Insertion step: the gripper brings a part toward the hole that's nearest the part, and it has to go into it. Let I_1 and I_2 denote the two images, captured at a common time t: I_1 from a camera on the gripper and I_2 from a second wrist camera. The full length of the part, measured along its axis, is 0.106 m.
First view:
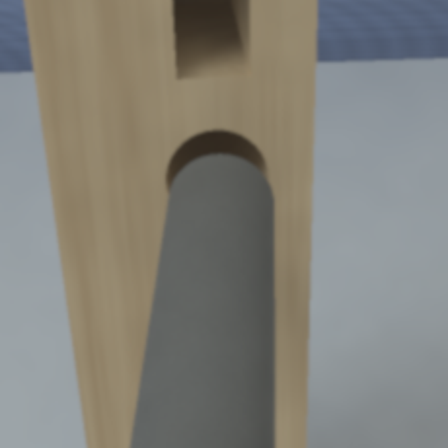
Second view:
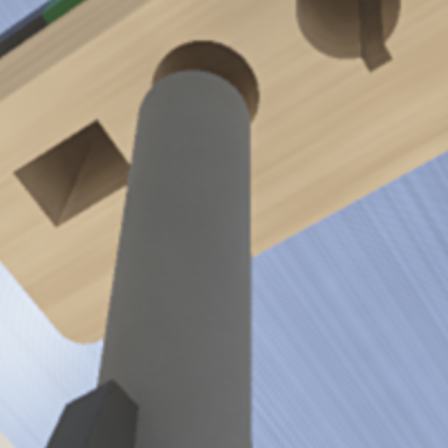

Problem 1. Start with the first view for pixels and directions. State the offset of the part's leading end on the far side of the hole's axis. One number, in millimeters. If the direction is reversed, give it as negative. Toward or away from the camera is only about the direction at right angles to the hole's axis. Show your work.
The first view: tip at (221, 200), hole at (217, 179)
The second view: tip at (194, 120), hole at (205, 95)
Let g be the gap along the axis, d the offset away from the first view's camera, and s the offset to the right in the first view
s ≈ 0.2 mm
In the first view it looks 3.7 mm out along the axis: 0.42 g + 0.91 d = 3.7
In the second view it looks 4.4 mm out along the axis: 0.35 g - 0.77 d - 0.54 s = 4.4
Solving: g = 10.8 mm, d = -0.9 mm
So: -0.9
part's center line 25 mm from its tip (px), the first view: (216, 270)
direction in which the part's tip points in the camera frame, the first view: [0.00, -0.66, 0.75]
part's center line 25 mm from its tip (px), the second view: (189, 194)
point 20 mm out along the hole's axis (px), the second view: (193, 138)
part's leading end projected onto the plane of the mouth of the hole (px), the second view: (200, 97)
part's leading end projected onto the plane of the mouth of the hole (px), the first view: (217, 174)
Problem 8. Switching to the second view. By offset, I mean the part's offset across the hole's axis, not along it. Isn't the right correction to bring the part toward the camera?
Yes
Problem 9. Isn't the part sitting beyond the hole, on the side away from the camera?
Yes
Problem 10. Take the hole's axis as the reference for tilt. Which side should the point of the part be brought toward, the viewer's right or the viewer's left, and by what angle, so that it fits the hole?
The viewer's right, 5°
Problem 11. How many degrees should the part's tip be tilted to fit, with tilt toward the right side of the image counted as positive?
5°
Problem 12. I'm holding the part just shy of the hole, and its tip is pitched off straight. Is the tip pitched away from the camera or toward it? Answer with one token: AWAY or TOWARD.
TOWARD
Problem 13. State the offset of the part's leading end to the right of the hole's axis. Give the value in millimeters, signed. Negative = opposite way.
-0.7
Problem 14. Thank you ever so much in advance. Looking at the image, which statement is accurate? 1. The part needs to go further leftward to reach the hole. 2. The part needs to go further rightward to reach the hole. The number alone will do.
2
